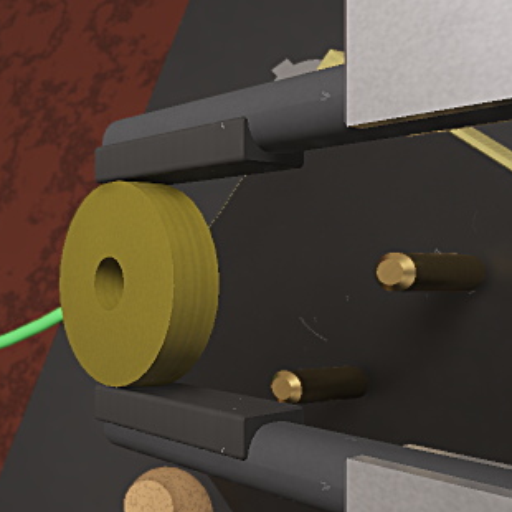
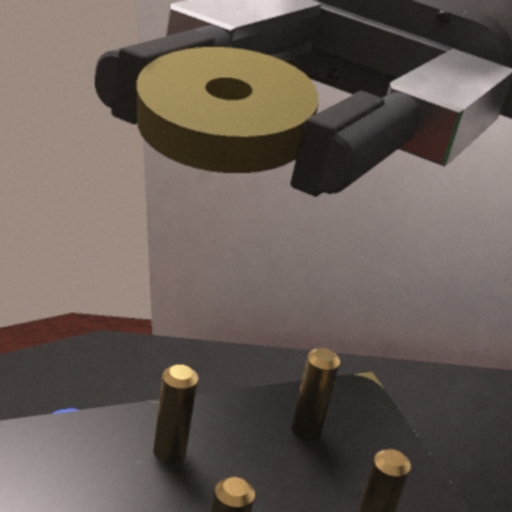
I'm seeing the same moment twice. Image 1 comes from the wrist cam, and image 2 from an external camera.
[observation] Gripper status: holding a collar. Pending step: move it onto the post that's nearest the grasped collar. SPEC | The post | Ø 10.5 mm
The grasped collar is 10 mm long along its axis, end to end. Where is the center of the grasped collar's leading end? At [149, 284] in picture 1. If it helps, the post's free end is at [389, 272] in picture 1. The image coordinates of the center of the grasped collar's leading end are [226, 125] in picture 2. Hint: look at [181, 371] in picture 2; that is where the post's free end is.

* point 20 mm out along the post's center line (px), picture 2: [188, 317]
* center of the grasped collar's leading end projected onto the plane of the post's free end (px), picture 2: [189, 376]
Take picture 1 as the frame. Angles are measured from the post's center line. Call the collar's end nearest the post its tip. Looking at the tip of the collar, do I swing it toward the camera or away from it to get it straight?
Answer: Away
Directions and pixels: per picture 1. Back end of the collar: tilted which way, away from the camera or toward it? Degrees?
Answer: Away from the camera, 7.6°
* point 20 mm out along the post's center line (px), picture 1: [339, 271]
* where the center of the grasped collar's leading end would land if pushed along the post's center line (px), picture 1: [388, 283]
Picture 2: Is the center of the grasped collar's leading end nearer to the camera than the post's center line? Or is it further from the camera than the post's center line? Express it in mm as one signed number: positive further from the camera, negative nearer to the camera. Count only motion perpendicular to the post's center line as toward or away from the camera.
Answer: -2
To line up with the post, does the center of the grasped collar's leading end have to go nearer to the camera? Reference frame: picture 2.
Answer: no
